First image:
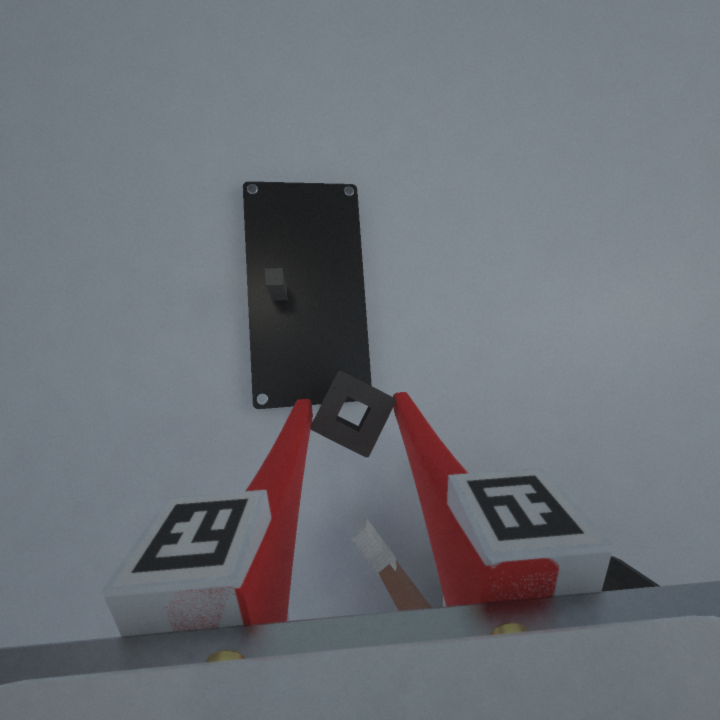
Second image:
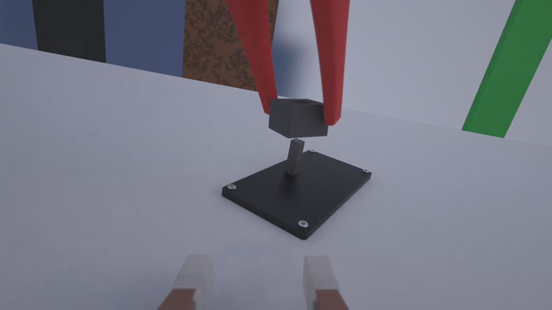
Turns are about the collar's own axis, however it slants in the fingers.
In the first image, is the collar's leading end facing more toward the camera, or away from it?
away
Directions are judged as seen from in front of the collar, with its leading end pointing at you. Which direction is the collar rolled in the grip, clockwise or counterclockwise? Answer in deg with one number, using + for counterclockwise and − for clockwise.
31
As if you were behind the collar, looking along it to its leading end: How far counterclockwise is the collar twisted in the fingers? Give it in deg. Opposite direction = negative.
-31
